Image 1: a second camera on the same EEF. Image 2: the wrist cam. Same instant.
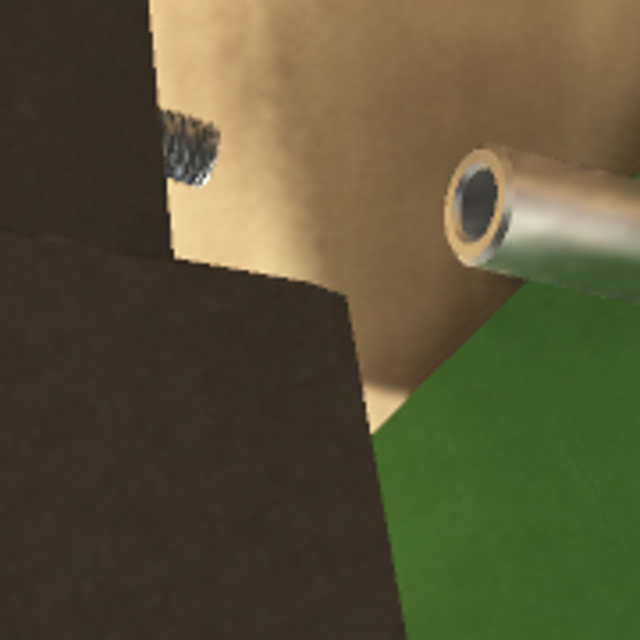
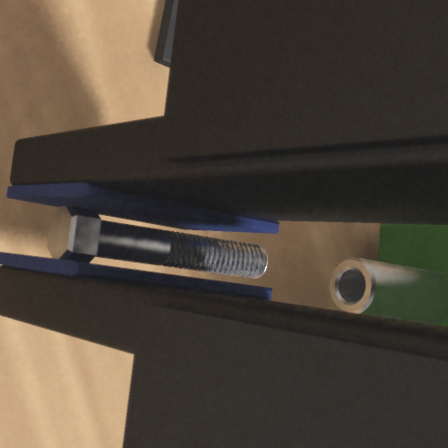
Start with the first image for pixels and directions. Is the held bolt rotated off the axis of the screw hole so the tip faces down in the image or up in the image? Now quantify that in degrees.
Down, 4°
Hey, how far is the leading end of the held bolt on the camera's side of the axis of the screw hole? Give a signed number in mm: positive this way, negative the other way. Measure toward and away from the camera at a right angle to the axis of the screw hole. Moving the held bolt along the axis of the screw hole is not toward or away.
2
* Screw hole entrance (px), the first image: (474, 203)
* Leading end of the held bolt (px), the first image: (207, 156)
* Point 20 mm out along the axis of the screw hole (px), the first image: (166, 130)
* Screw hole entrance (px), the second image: (349, 285)
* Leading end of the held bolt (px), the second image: (257, 261)
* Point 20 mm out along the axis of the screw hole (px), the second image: (231, 268)
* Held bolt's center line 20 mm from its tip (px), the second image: (102, 238)
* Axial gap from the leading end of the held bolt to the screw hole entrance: 18 mm
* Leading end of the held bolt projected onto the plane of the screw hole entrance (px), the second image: (363, 278)
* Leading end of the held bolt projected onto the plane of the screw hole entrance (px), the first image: (489, 222)
